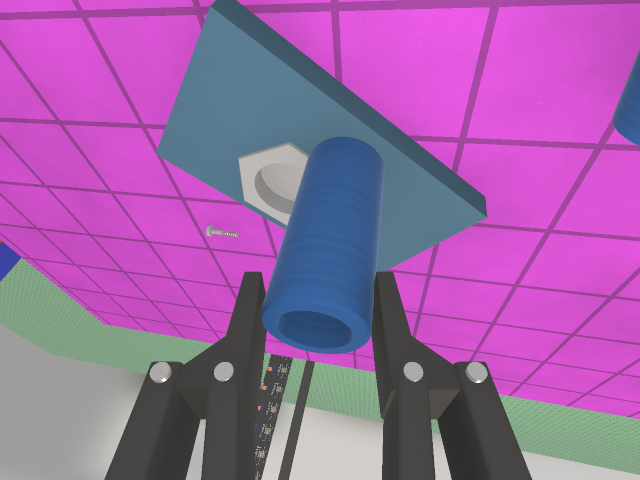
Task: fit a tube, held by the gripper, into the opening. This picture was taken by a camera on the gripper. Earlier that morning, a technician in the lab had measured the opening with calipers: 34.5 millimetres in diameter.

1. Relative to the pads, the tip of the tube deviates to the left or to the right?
right
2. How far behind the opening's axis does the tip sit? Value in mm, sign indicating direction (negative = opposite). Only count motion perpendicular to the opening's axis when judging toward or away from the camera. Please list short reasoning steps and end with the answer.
Tip at (345, 170), opening at (288, 190)
Gap along the axis ≈ 1.1 mm
Pushed straight in, it lands at (345, 168)
Its miss has a component of 38.7 px toward the viewer
Scale that way ≈ 1.56 px/mm
Offset = 38.7 / 1.56 = 24.8 mm
Answer: -24.8
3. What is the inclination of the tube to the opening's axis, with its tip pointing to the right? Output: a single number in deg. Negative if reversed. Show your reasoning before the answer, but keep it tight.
Tip at (345, 170)
50 mm back along its center line: (327, 261)
If it were straight, that would be at (321, 263)
The difference has a component of 4.6 px to the right
At about 2.84 px/mm, that's 4.6 / 2.84 = 1.6 mm
Its tail end leans asin(1.6 / 50) = 2° that way, so its tip points to the left
Answer: -2
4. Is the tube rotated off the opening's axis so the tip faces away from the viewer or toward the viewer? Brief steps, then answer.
Tip at (345, 170)
50 mm back along its center line: (327, 261)
If it were straight, that would be at (321, 263)
The difference has a component of 3.9 px toward the viewer
At about 1.61 px/mm, that's 3.9 / 1.61 = 2.4 mm
Its tail end leans asin(2.4 / 50) = 3° that way, so its tip points away from the viewer
Answer: away
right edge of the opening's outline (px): (321, 201)
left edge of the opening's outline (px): (254, 179)
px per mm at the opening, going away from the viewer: 1.4
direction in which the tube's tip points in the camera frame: [0.17, -0.75, 0.64]
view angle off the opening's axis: 47°
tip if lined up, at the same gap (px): (287, 192)
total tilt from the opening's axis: 3°
